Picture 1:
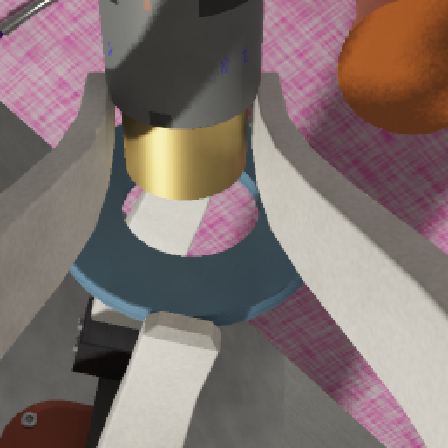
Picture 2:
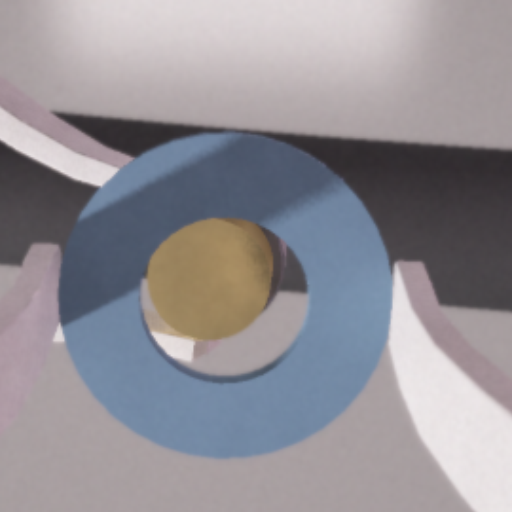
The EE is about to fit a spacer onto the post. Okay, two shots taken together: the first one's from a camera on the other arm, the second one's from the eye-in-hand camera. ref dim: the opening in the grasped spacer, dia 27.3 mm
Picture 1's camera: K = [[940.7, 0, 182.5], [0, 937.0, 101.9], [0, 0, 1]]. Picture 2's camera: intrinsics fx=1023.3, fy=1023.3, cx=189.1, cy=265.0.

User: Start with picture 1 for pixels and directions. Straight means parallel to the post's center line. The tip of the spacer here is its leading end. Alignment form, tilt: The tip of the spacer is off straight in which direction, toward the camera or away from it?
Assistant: The tip is off straight by 4° toward the camera.

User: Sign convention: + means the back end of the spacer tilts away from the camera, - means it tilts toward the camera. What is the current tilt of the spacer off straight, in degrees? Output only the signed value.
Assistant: +4

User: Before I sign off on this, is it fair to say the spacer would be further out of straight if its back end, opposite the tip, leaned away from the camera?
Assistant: Yes

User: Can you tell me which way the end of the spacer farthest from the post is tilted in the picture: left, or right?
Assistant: Left

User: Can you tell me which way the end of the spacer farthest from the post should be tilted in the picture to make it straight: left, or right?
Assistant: Right

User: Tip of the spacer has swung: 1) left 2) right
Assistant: 2

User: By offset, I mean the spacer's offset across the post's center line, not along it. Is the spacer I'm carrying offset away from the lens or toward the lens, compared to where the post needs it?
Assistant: It's offset away from the lens.

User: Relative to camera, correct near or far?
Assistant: Near

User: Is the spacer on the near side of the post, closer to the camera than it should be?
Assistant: No

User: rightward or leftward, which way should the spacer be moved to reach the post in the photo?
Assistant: leftward
